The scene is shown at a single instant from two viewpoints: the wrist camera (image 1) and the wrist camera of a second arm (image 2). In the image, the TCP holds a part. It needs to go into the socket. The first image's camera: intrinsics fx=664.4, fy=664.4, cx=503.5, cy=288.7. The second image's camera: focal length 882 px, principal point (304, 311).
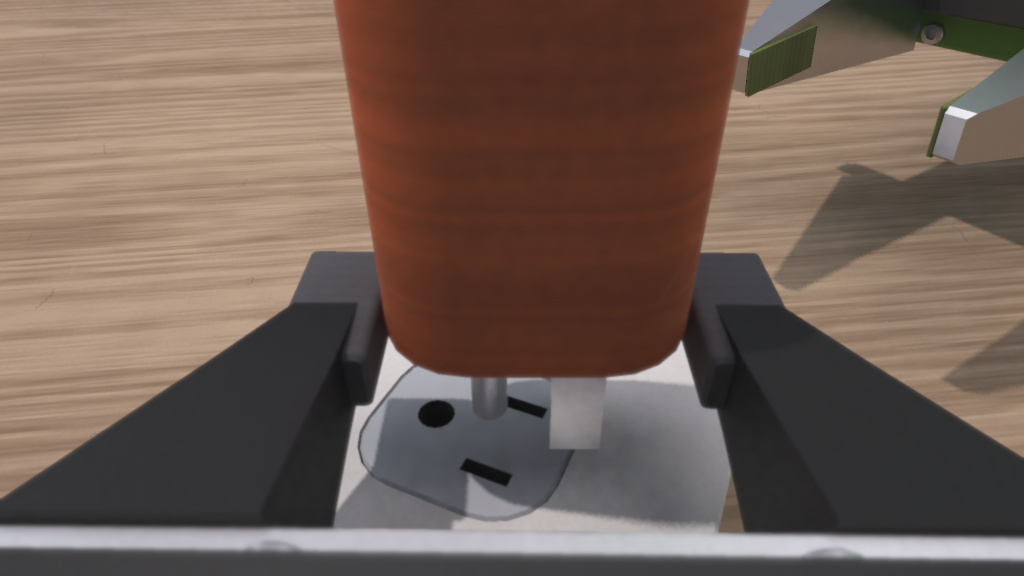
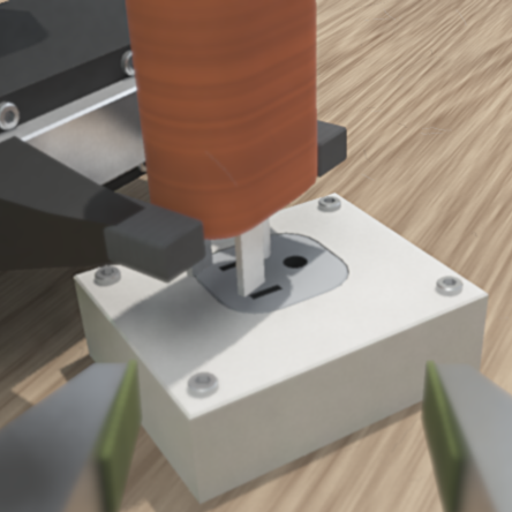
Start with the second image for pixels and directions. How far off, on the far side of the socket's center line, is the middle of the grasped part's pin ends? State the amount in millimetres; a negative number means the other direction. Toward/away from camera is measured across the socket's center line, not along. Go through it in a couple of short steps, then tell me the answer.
The second image: tip at (241, 268), socket at (271, 270)
The first image: tip at (533, 409), socket at (472, 426)
Let g be the gap along the axis, d the offset away from the second image's camera, and s the offset to the right in the second image
s ≈ -6.0 mm
In the second image it looks 0.7 mm out along the axis: 0.85 g + 0.53 d + 0.01 s = 0.7
In the first image it looks 8.3 mm across the axis (right is positive): -0.84 d - 0.54 s = 8.3
Solving: g = 4.7 mm, d = -6.0 mm
Final answer: -6.0

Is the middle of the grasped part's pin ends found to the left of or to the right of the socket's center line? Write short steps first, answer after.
Tip at (241, 268), socket at (271, 270)
Gap along the axis ≈ 4.6 mm
Pushed straight in, it lands at (242, 287)
Its miss has a component of 29.5 px left
Scale that way ≈ 4.9 px/mm
Offset = 29.5 / 4.9 = 6.0 mm
Final answer: left

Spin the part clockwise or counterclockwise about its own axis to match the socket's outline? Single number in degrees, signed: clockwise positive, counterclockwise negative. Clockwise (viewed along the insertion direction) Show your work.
Across its tip, its midline runs from (213, 258) to (270, 278)
Matched to the socket, that would run from (224, 253) to (259, 284)
So it's rolled about 23° counterclockwise
Final answer: 23

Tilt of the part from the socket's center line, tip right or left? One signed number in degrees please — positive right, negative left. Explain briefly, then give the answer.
Tip at (241, 268)
50 mm back along its center line: (225, 11)
If it were straight, that would be at (223, 12)
The difference has a component of 2.2 px right
At about 6.03 px/mm, that's 2.2 / 6.03 = 0.4 mm
Its tail end leans asin(0.4 / 50) = 0° that way
Final answer: 0

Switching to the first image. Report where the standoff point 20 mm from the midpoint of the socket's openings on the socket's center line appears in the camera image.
(466, 318)

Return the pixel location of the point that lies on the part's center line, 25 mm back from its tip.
(535, 258)

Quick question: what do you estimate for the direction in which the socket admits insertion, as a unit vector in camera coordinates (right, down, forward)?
[0.01, 0.79, 0.61]

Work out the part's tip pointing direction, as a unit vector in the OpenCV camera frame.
[0.02, 0.80, 0.60]

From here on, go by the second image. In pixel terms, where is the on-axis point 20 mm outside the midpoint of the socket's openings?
(267, 182)

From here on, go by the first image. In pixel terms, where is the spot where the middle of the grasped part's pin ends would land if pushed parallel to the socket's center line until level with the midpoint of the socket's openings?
(532, 431)
